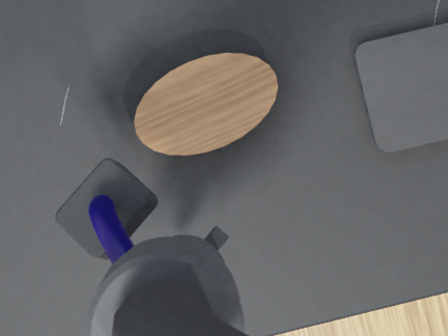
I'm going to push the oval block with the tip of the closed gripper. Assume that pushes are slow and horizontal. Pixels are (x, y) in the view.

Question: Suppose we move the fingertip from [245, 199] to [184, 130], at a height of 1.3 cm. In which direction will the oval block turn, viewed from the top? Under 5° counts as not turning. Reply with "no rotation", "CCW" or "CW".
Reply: CW
